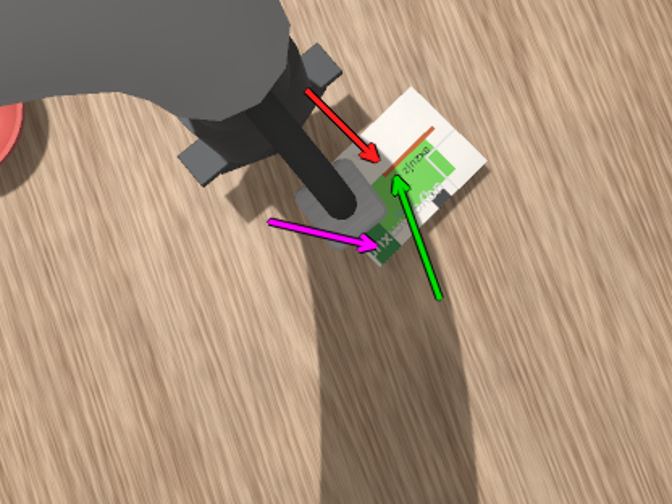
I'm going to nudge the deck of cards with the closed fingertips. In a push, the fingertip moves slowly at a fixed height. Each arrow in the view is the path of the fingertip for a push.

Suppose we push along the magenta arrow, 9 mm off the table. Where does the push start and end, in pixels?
From [270, 221] to [374, 246]

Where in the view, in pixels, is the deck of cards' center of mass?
[395, 177]

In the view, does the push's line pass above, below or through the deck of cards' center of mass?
Below it

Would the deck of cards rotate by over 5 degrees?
Yes
